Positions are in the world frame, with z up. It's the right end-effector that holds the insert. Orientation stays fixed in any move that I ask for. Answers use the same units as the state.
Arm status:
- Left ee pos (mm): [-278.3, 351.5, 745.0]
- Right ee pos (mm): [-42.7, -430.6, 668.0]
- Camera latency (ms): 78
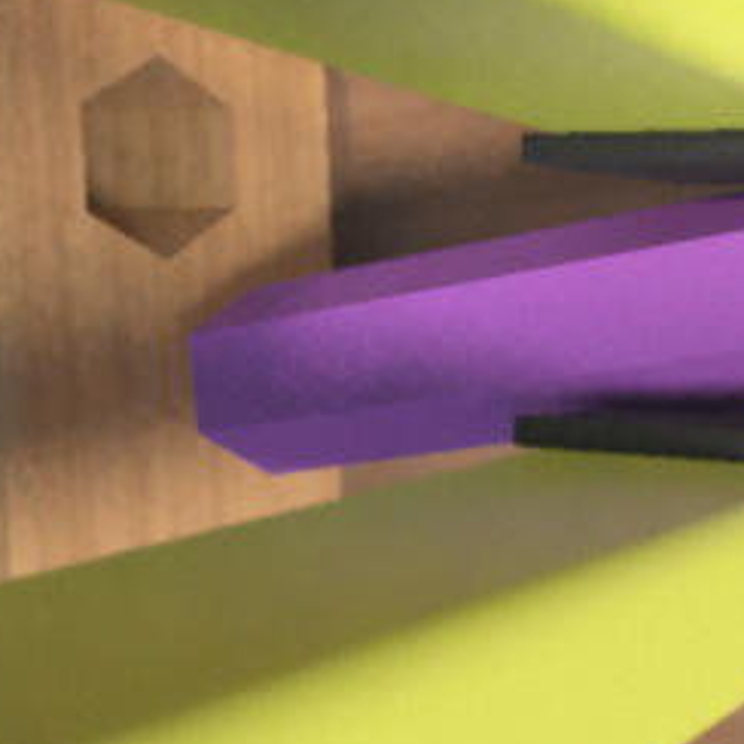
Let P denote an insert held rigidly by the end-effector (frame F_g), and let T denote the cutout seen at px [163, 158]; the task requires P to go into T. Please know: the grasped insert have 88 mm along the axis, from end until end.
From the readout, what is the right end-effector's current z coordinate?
668.0 mm
